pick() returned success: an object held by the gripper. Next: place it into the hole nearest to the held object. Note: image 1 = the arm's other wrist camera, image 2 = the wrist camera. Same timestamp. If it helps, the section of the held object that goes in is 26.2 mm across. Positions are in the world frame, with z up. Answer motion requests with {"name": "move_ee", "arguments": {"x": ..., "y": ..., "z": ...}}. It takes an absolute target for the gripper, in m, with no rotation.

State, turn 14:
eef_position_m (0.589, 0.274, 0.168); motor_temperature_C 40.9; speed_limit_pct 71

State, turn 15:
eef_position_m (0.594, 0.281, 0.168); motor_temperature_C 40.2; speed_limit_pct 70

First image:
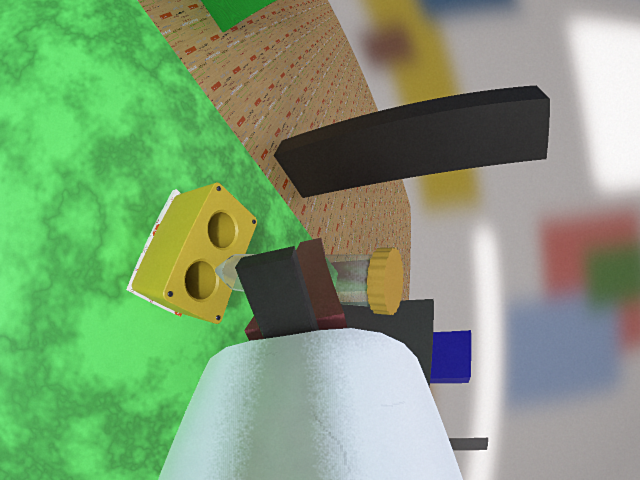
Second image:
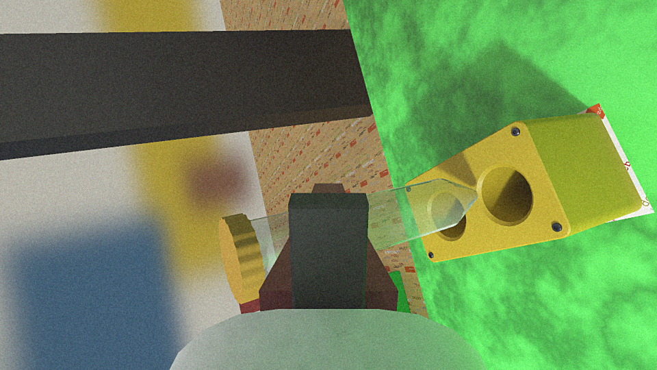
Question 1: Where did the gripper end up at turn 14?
(0.589, 0.274, 0.168)
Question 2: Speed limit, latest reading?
70%
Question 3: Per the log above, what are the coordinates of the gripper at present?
(0.594, 0.281, 0.168)
